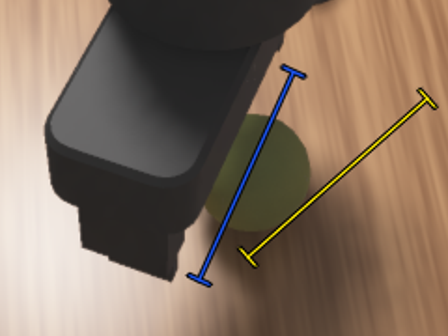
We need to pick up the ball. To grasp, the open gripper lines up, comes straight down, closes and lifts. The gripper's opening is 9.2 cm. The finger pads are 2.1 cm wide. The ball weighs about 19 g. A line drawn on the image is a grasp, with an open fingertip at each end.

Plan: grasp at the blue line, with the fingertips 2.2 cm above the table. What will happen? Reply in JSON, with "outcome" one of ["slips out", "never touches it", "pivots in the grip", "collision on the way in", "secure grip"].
{"outcome": "secure grip"}
